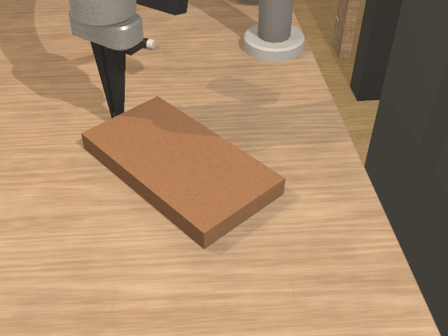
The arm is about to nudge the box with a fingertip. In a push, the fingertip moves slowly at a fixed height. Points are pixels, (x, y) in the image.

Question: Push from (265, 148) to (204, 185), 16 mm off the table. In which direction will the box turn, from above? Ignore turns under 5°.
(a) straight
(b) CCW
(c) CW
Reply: c
